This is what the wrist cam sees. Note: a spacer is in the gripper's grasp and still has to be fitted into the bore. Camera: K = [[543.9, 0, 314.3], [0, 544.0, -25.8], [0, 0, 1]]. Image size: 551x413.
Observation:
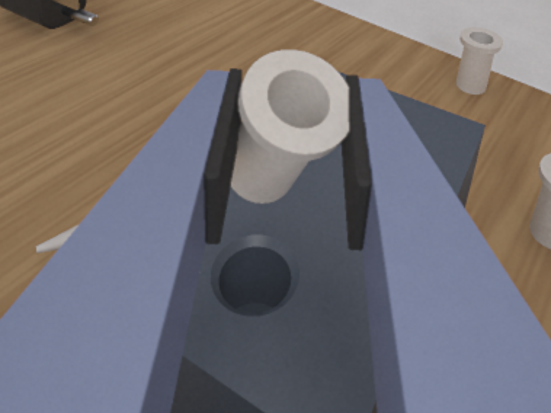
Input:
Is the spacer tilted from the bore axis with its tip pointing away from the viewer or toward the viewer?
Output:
away
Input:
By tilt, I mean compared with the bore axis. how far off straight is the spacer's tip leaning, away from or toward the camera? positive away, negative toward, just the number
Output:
+21.5°
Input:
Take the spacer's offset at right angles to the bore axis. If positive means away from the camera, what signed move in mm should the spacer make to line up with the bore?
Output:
-5.5 mm
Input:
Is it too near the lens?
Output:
No
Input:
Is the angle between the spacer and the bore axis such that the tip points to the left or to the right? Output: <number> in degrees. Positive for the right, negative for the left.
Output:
-12.9
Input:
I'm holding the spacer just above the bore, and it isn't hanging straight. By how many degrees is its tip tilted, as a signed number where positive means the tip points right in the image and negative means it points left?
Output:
-12.9°
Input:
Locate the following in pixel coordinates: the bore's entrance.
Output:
(255, 272)
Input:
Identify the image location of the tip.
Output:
(260, 166)
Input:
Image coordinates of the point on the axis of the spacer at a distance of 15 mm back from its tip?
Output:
(287, 119)
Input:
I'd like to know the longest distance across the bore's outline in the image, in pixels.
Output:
73
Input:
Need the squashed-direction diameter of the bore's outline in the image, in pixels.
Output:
66
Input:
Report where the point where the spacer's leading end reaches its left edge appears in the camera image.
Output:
(225, 163)
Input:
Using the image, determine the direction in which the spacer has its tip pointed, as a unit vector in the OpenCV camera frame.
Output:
[-0.31, 0.66, 0.68]
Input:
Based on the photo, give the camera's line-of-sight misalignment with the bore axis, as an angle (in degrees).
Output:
36.4
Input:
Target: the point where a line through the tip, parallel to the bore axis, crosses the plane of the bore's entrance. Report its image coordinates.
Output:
(258, 242)
